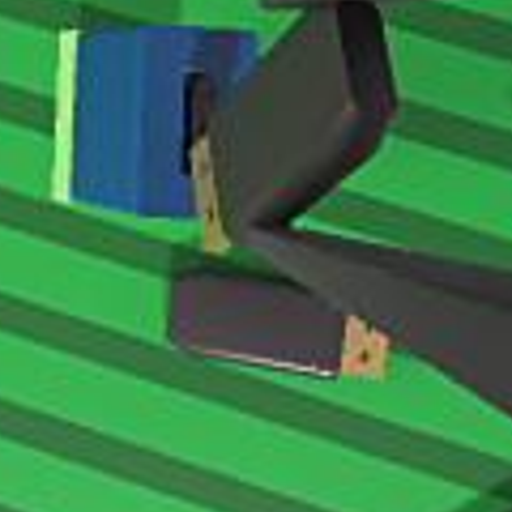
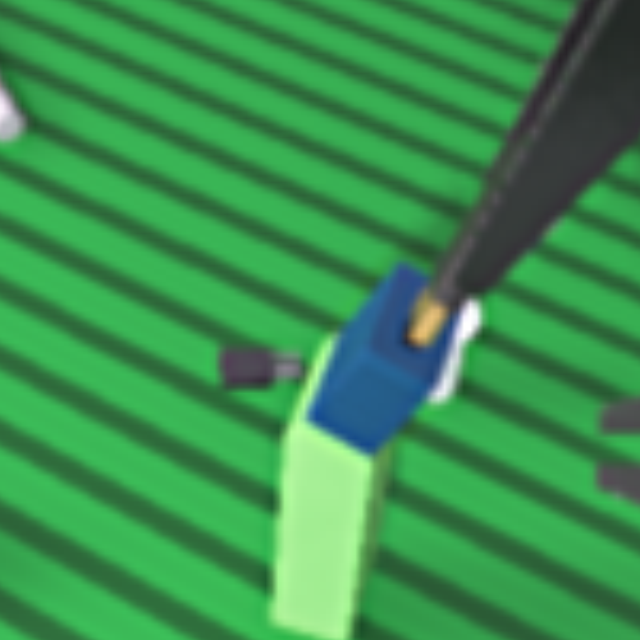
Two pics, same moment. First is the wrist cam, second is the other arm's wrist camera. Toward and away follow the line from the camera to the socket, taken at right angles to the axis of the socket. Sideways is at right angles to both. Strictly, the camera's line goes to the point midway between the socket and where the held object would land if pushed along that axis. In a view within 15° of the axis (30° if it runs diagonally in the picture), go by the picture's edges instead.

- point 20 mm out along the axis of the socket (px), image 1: x=263, y=126
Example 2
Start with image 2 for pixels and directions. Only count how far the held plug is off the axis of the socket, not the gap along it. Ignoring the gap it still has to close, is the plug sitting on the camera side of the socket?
Yes
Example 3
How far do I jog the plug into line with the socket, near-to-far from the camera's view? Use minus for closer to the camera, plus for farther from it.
+10.4 mm
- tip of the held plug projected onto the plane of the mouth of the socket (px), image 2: x=398, y=354
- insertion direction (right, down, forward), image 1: [-0.27, 0.02, 0.96]
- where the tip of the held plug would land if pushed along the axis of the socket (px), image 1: x=183, y=197
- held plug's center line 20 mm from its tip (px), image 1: x=272, y=144
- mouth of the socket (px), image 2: x=418, y=323
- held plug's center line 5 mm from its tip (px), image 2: x=434, y=309
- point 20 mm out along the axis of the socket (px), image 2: x=468, y=268
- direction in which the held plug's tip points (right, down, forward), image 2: [-0.48, 0.77, 0.42]
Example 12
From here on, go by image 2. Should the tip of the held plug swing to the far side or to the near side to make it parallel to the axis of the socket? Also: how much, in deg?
23 degrees to the far side
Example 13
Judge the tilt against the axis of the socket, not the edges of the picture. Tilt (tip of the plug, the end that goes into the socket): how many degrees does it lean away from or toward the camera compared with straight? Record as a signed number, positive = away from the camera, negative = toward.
-23°
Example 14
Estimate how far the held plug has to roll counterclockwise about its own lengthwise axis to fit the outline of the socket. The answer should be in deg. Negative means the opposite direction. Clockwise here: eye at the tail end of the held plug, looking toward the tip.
0
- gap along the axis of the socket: 9.5 mm
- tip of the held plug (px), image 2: x=421, y=329
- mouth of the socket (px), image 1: x=199, y=122
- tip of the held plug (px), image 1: x=212, y=202
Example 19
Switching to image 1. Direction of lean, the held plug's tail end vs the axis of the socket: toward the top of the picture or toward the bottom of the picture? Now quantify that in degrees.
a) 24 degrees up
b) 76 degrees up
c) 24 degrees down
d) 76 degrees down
a
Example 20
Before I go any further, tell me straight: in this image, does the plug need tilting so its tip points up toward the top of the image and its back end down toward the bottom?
Yes
